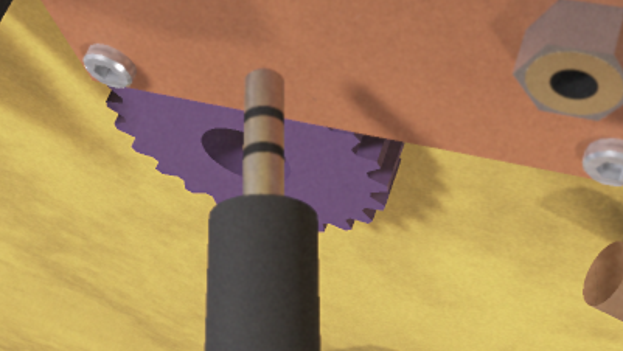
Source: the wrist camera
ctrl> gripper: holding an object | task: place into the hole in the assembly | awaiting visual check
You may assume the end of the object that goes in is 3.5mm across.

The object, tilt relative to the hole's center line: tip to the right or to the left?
left

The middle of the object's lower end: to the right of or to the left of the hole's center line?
left

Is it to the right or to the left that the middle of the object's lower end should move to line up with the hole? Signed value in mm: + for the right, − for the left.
24.4

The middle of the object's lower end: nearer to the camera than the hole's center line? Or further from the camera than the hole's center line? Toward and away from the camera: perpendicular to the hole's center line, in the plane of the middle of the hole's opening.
further
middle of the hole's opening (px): (573, 84)
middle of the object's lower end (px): (264, 76)
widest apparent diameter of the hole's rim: 49 px
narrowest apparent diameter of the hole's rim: 30 px
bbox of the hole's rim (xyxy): [549, 68, 598, 99]
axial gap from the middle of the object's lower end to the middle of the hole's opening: 2.0 mm
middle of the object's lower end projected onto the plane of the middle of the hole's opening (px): (272, 57)
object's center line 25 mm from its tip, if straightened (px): (155, 330)
